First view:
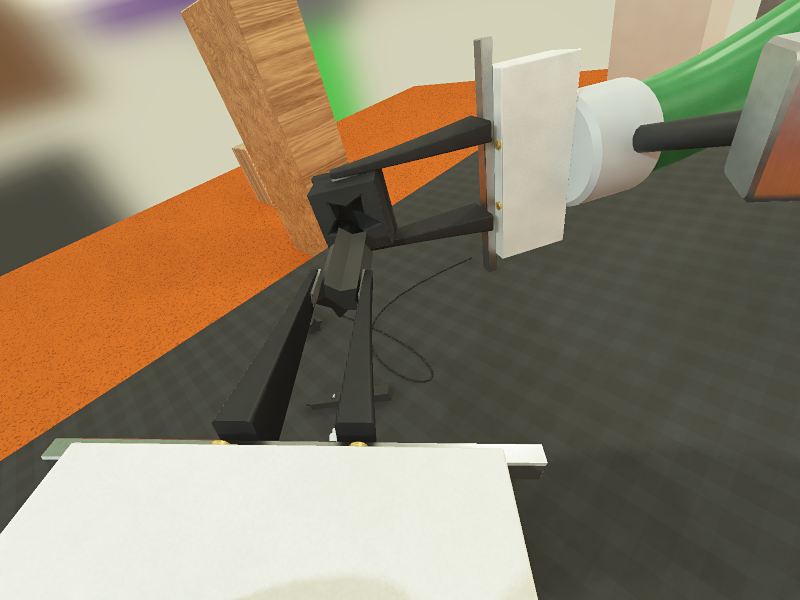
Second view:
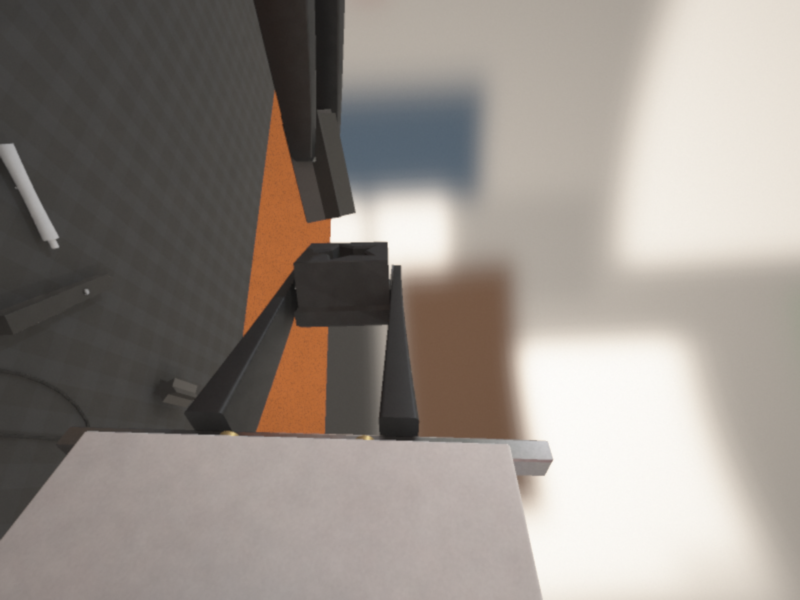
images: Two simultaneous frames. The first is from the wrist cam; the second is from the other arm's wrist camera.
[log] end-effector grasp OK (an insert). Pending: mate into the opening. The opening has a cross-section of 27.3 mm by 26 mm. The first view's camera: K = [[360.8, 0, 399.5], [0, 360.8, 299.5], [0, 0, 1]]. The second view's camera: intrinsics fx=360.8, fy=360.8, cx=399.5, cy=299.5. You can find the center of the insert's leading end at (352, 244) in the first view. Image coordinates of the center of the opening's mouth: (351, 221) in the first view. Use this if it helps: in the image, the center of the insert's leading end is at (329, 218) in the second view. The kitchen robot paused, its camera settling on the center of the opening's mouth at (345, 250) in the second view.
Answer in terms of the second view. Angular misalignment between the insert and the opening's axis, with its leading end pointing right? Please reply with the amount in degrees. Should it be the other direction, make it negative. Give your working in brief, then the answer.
Leading end at (329, 218)
20 mm back along its center line: (317, 167)
If it were straight, that would be at (324, 166)
The difference has a component of 7.5 px left
At about 2.57 px/mm, that's 7.5 / 2.57 = 2.9 mm
Its back end leans asin(2.9 / 20) = 8° that way, so its leading end points right
Answer: 8

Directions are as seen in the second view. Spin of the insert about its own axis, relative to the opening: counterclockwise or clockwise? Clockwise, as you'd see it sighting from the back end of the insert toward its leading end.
clockwise

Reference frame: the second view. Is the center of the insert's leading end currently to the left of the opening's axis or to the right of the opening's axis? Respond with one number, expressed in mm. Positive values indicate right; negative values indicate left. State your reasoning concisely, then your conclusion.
Leading end at (329, 218), opening at (345, 250)
Gap along the axis ≈ 13.8 mm
Pushed straight in, it lands at (331, 250)
Its miss has a component of 13.7 px left
Scale that way ≈ 2.36 px/mm
Offset = 13.7 / 2.36 = 5.8 mm
Answer: -5.8

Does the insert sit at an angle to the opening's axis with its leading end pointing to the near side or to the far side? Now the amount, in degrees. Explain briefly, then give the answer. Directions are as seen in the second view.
If it were straight, the insert would be seen about 82° from end-on
It's seen about 87° from end-on
Its back end leans 87 - 82 = 5° to the far side, so its leading end points to the near side
Answer: near side, 5°

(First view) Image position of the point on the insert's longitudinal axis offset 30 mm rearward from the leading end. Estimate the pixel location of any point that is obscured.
(343, 286)

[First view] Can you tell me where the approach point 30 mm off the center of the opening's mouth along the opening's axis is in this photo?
(343, 250)

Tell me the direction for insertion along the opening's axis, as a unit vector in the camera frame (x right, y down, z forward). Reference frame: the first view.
[0.01, -0.61, 0.79]

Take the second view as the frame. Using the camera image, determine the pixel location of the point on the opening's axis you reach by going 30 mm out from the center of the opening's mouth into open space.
(340, 176)

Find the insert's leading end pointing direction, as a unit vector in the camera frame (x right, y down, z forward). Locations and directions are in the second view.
[0.17, 0.94, 0.30]

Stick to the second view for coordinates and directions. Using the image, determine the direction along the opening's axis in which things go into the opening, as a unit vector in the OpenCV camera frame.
[0.01, 0.93, 0.36]

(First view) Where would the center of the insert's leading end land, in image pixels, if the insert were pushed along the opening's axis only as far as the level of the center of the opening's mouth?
(355, 231)
